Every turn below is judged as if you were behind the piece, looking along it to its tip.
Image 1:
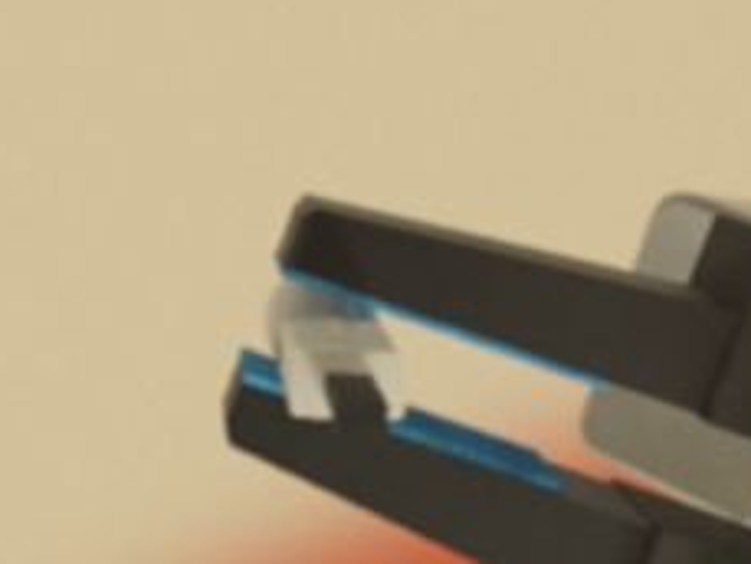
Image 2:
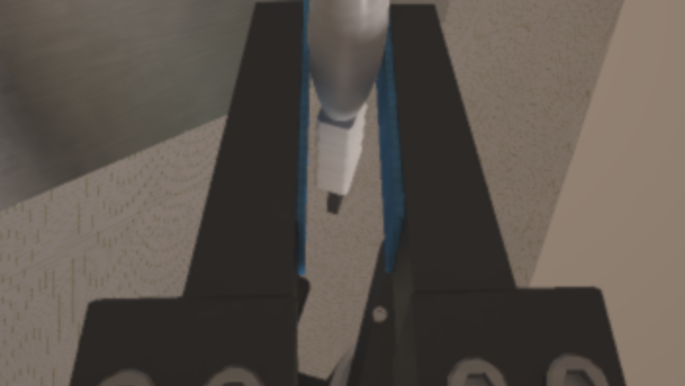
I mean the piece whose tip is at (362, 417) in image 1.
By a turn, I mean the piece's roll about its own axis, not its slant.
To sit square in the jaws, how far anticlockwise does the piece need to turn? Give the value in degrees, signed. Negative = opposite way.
18

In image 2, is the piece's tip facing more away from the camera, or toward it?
Away

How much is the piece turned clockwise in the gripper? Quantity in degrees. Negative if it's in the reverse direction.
18
